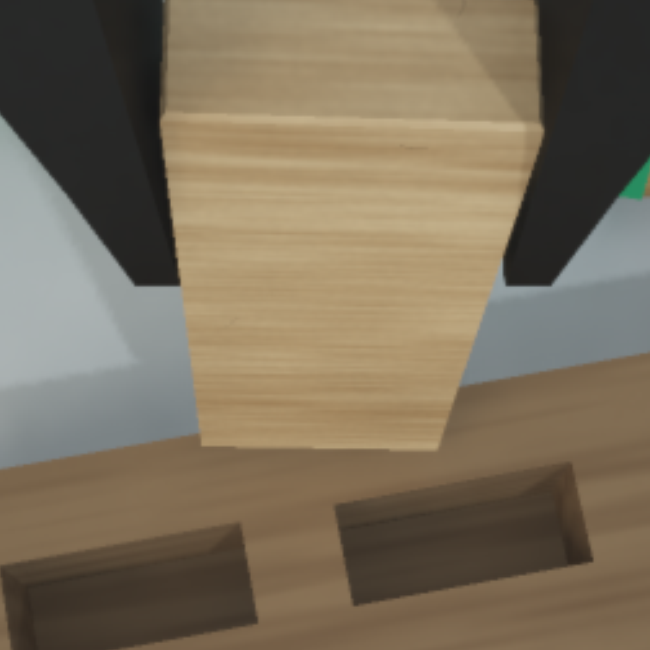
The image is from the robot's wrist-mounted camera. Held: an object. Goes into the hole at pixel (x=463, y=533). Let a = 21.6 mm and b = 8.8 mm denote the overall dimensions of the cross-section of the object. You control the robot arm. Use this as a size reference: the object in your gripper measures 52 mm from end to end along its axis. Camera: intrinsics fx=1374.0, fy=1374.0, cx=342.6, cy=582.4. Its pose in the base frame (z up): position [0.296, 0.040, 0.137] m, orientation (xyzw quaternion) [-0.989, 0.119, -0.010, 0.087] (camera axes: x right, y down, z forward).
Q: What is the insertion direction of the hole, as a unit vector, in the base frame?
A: [0.00, 0.00, -1.00]
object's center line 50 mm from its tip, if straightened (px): (305, 140)
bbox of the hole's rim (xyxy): [333, 461, 593, 606]
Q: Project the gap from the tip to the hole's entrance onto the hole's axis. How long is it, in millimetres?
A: Can't tell exactly when looking along the axis: probably 0 to 11 mm. A side view would settle it.
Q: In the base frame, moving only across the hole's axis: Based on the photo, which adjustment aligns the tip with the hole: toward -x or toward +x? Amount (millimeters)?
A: +x, 10 mm
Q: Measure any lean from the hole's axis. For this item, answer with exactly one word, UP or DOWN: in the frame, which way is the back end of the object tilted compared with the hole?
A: UP
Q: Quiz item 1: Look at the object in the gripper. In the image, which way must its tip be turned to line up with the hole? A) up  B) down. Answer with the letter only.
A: A
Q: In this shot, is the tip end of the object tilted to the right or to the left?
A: It's tilted to the left.
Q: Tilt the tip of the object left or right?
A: Right
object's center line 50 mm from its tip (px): (352, 72)
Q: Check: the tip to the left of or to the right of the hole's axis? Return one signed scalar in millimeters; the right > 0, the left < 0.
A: -13
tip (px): (319, 404)
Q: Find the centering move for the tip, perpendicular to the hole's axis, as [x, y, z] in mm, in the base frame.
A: [10.0, -14.7, 0.0]
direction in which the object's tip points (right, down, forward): [-0.05, 0.26, 0.96]
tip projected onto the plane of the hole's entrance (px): (320, 408)
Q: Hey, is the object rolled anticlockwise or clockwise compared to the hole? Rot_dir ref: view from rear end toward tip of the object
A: clockwise
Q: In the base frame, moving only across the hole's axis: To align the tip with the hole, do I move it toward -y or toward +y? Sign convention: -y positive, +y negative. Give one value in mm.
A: 15
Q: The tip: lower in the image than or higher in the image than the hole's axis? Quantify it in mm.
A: higher, 12 mm
